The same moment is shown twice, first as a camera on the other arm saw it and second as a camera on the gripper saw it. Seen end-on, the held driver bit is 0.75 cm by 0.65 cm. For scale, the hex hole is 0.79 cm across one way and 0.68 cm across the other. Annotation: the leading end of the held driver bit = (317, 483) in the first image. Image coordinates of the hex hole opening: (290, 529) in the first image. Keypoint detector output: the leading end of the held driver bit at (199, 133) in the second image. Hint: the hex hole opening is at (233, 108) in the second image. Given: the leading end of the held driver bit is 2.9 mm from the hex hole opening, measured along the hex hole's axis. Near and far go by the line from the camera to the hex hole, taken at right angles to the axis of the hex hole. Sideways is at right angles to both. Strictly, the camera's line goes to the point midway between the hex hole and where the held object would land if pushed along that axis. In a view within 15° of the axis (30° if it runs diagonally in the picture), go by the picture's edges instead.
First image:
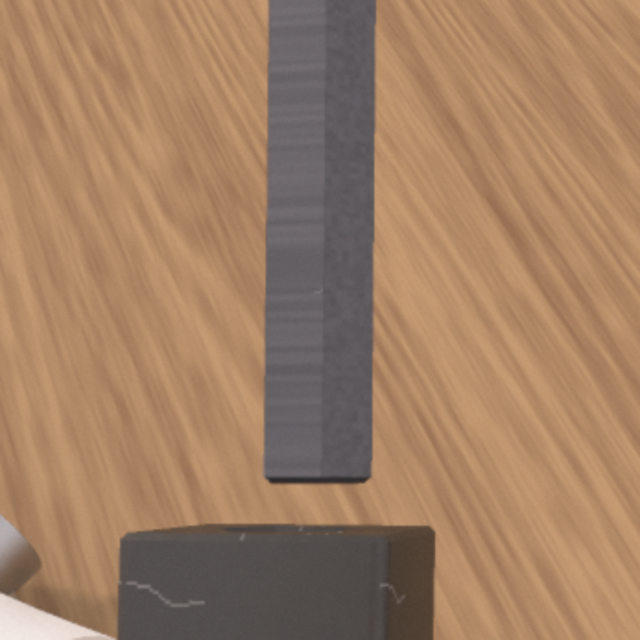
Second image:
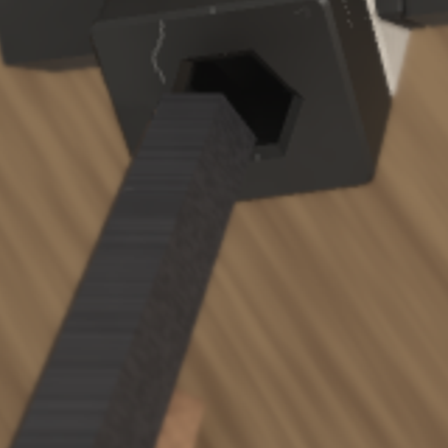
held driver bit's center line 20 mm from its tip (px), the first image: (320, 175)
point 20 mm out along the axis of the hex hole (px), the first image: (297, 220)
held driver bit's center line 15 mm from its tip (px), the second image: (149, 266)
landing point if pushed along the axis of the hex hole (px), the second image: (208, 111)
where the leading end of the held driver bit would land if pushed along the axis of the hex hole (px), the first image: (316, 529)
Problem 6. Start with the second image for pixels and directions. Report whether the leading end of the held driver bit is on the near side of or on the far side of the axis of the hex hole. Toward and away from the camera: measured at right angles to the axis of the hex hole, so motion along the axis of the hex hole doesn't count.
far side
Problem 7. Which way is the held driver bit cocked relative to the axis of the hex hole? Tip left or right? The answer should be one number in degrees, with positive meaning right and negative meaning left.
-0.7
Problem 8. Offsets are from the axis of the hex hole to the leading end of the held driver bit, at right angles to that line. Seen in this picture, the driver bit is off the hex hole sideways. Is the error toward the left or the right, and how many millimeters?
Toward the left, 1.4 mm
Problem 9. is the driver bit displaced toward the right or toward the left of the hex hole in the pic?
toward the left
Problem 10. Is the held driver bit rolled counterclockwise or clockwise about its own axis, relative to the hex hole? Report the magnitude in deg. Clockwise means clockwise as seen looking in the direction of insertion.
9.7 degrees clockwise
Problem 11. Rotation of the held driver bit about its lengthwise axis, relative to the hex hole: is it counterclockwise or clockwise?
clockwise
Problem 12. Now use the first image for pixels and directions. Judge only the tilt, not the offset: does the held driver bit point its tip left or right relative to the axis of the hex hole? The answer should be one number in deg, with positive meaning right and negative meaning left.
0.6
